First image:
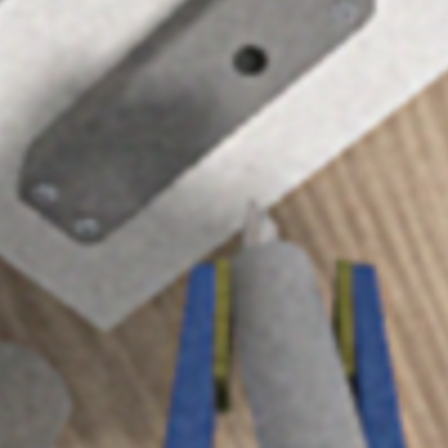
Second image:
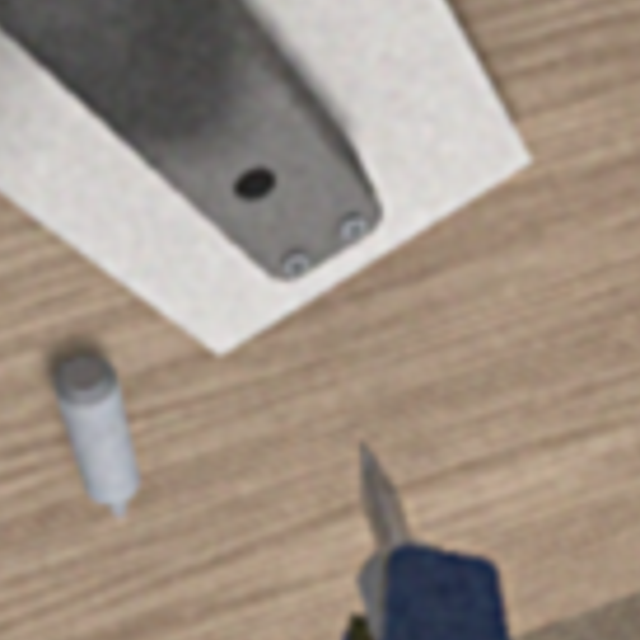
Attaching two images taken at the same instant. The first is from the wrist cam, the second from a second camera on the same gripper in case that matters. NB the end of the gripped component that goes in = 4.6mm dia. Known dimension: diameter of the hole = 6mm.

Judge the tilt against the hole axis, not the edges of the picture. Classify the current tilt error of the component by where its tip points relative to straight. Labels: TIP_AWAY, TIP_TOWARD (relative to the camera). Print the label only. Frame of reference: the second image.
TIP_TOWARD

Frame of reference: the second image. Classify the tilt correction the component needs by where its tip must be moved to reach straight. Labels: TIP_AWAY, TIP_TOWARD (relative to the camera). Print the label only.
TIP_AWAY

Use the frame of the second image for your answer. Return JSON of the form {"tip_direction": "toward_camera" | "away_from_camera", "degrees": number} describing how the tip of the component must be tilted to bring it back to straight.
{"tip_direction": "away_from_camera", "degrees": 7}

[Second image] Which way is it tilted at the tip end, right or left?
right

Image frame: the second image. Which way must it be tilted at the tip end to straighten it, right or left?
left
